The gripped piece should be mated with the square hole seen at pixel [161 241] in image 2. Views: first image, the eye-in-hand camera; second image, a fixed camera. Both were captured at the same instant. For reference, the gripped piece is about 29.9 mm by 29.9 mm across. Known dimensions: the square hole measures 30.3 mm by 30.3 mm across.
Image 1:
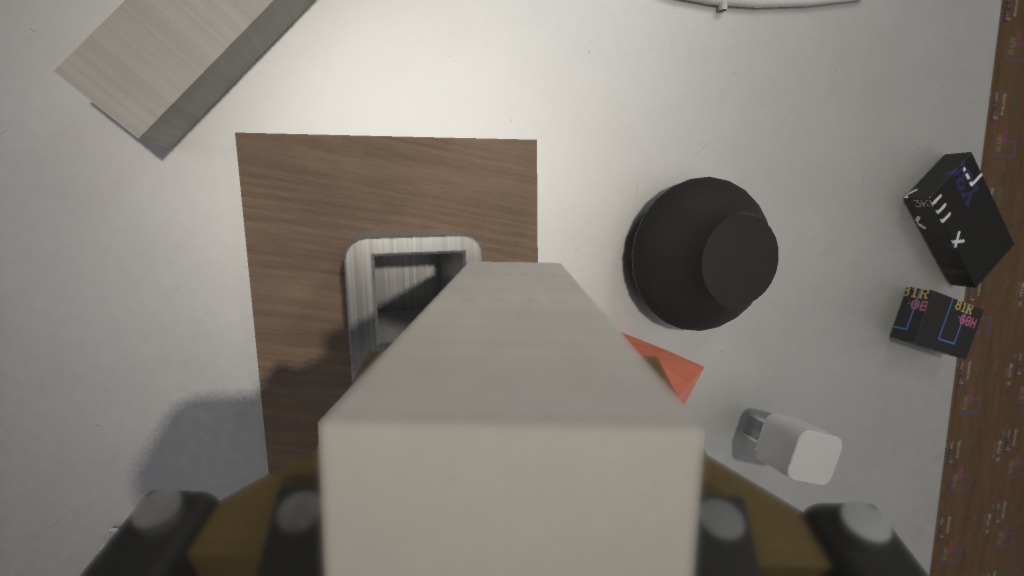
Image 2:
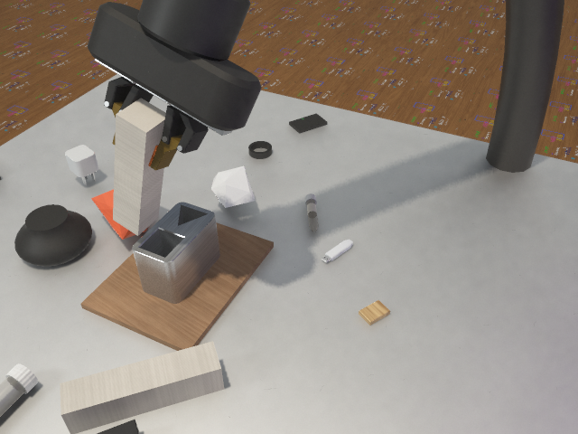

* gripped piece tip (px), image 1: (514, 306)
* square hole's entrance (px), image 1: (421, 298)
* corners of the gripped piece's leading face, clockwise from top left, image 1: (469, 261), (560, 262), (557, 350), (469, 349)
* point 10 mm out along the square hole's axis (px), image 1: (424, 303)
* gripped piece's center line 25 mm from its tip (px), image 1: (513, 323)
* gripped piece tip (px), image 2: (135, 218)
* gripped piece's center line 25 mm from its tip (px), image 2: (137, 201)
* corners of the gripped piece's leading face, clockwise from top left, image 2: (112, 219), (133, 202), (158, 217), (137, 236)
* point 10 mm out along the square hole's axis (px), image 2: (160, 234)
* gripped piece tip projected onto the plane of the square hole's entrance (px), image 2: (139, 231)
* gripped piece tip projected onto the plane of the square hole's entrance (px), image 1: (501, 298)

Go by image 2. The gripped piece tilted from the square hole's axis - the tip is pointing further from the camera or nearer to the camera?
further

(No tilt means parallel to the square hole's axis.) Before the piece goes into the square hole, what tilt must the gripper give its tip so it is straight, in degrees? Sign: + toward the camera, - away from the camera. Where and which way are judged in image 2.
+12°

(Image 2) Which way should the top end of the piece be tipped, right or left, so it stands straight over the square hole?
It should be tipped left.

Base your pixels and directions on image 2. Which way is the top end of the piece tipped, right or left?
It's tipped right.

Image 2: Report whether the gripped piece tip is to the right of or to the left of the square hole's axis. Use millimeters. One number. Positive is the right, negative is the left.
-18.7

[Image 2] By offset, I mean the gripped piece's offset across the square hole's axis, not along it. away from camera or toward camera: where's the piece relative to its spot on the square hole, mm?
away from camera, 21.9 mm

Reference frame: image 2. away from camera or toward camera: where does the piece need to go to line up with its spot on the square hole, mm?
toward camera, 21.9 mm
